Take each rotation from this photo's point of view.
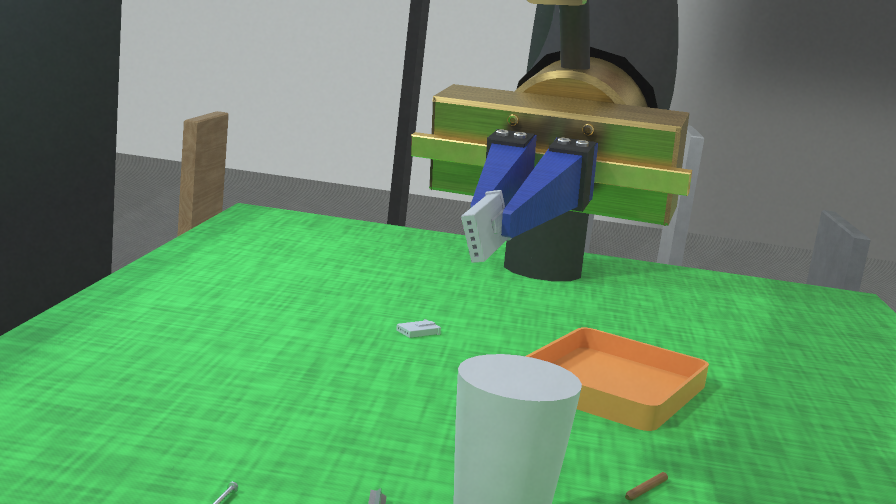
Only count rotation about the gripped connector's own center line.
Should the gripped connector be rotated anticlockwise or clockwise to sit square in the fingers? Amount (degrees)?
16° clockwise
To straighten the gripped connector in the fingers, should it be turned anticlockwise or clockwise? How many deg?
16° clockwise
